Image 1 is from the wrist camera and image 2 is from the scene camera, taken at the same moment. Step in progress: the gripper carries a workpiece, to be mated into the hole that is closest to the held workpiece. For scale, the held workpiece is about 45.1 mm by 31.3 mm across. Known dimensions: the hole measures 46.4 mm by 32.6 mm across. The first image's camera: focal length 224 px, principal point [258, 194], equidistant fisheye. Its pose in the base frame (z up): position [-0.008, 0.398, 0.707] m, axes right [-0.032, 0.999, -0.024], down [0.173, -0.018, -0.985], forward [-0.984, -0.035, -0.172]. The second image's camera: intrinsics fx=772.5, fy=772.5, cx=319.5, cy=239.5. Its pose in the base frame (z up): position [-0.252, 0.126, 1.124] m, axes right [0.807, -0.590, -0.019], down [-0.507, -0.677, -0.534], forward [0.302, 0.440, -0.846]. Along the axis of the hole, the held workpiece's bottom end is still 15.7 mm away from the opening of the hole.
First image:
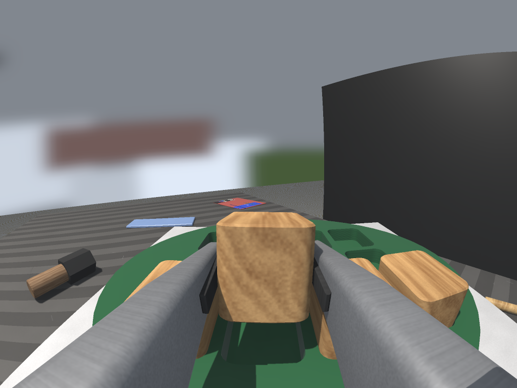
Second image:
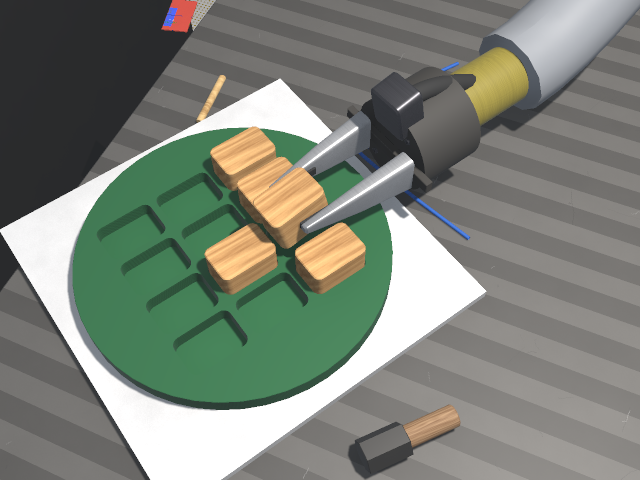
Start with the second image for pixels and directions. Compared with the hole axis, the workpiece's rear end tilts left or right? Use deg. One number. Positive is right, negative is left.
-9
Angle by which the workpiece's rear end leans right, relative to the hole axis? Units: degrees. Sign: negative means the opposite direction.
-9
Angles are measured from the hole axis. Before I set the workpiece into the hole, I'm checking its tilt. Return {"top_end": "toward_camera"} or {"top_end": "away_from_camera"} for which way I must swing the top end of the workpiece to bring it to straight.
{"top_end": "away_from_camera"}
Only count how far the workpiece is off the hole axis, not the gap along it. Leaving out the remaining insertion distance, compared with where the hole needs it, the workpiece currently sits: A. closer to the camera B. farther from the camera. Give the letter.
A
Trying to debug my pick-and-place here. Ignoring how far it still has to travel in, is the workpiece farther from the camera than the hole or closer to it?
Closer
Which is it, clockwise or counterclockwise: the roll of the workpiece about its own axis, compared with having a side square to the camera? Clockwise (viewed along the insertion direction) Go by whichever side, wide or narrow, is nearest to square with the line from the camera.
counterclockwise
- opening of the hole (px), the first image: [263, 324]
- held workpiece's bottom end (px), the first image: [263, 295]
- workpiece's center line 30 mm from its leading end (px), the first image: [265, 225]
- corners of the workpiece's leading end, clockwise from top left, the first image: [234, 276], [292, 276], [308, 322], [218, 320]
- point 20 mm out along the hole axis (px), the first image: [263, 289]
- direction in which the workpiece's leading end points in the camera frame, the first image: [-0.02, 1.00, 0.00]
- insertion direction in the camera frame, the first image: [0.02, 0.98, 0.17]
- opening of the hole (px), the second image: [300, 229]
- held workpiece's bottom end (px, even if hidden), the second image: [297, 219]
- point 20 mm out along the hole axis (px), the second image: [299, 215]
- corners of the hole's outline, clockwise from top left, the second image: [262, 230], [312, 200], [337, 229], [287, 260]
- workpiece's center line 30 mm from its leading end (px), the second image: [288, 198]
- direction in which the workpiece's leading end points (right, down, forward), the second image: [0.18, 0.46, 0.87]
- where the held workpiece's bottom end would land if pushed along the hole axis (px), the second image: [298, 231]
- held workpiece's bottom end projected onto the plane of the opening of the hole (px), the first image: [264, 322]
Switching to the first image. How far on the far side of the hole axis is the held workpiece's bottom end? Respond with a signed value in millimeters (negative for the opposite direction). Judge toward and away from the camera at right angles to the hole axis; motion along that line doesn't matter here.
1.9
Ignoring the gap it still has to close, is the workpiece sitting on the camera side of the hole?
No
